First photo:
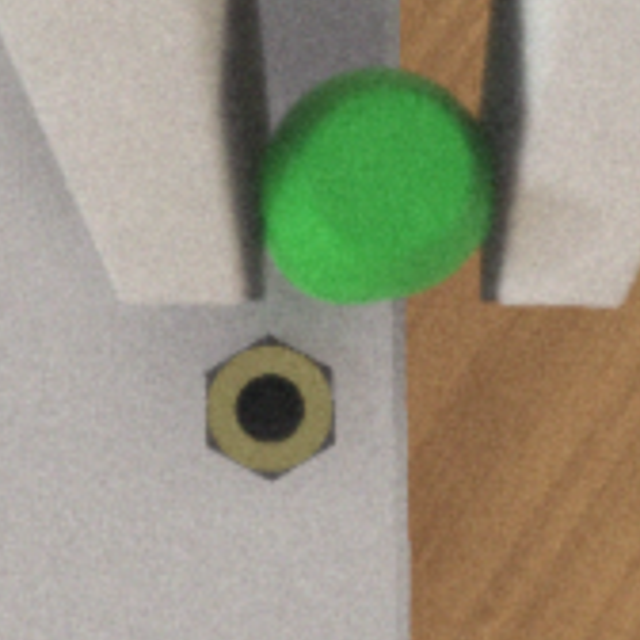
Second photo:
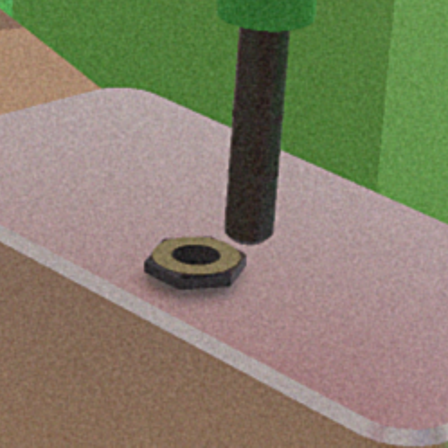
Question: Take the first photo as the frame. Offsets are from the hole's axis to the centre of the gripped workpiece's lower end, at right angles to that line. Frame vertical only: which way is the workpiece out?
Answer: Toward the top
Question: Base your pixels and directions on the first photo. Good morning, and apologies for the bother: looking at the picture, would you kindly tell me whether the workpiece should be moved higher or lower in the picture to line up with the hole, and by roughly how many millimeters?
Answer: Lower, by 15.3 mm
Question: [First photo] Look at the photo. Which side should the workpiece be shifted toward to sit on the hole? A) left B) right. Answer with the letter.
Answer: A
